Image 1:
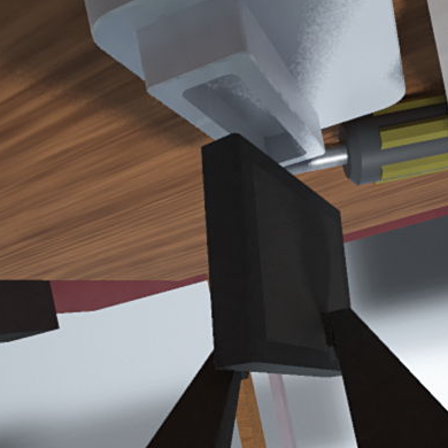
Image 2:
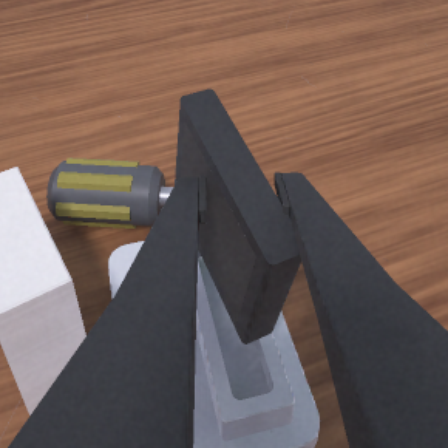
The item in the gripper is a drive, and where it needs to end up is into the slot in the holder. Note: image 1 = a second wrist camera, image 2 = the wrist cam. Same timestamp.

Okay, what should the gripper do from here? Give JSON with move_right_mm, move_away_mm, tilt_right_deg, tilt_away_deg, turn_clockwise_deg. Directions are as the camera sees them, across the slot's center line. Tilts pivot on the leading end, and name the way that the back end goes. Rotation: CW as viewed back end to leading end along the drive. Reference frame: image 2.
{"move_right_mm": 3.1, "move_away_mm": -11.0, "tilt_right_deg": -6, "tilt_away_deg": 11, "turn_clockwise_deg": 12}
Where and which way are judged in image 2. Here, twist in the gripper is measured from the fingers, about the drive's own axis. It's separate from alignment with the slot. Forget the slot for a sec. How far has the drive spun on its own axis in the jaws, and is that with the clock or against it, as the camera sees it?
22.7 degrees against the clock
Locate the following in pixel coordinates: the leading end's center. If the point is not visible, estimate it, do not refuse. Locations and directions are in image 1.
(281, 185)
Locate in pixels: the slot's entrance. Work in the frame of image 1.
(256, 129)
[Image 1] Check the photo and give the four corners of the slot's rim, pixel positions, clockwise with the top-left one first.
(177, 92), (234, 71), (308, 154), (270, 166)
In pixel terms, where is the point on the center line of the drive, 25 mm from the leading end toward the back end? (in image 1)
(289, 274)
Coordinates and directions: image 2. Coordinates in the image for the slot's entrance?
(229, 308)
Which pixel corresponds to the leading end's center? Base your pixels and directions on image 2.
(219, 257)
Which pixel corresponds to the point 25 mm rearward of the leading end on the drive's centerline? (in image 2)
(227, 217)
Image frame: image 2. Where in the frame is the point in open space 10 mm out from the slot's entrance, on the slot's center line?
(229, 289)
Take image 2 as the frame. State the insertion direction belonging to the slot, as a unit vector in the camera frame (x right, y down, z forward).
[0.00, 0.81, 0.59]
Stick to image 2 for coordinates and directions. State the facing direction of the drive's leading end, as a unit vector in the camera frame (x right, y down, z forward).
[-0.10, 0.68, 0.73]
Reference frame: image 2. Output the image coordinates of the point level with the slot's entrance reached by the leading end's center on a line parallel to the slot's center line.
(220, 279)
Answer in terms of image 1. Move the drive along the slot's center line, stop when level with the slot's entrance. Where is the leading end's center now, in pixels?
(272, 142)
